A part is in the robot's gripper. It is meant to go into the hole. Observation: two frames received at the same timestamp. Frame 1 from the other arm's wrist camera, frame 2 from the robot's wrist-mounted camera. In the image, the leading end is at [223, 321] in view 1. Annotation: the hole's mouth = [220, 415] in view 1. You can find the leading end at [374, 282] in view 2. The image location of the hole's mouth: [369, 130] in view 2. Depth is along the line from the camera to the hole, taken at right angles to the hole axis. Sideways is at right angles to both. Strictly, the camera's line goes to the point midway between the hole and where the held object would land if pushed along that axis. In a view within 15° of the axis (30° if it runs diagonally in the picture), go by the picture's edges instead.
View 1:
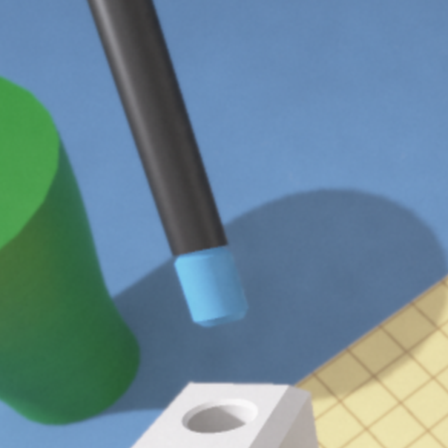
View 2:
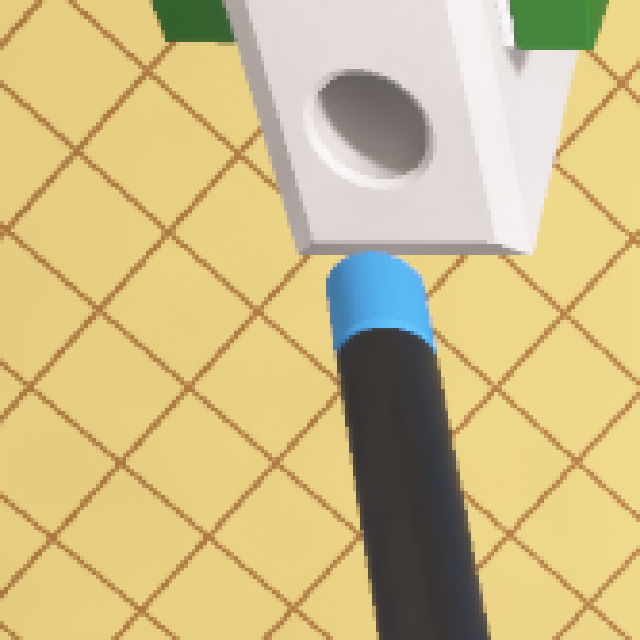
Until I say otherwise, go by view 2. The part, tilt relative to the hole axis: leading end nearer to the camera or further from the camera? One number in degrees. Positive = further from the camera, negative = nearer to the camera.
-5
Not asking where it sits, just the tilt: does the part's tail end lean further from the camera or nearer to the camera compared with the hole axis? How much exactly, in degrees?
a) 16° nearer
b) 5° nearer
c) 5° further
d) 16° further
c
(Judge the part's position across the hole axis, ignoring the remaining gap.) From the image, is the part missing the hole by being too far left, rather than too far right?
No
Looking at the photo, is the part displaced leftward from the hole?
No
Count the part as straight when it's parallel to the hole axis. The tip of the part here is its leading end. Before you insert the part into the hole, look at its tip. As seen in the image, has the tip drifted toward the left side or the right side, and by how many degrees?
The left side, 16 degrees
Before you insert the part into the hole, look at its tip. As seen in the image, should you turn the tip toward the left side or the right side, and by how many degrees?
The right side, 16 degrees
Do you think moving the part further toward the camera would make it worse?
No
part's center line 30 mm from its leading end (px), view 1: [147, 85]
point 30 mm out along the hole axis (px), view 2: [298, 317]
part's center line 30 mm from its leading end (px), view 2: [420, 557]
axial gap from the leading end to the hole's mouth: 10.5 mm
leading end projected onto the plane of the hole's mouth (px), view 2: [394, 220]
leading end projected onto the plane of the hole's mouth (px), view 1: [237, 390]
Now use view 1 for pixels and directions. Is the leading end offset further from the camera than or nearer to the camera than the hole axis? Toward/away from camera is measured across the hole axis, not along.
further
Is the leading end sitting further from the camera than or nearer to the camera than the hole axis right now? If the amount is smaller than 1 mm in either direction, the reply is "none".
further
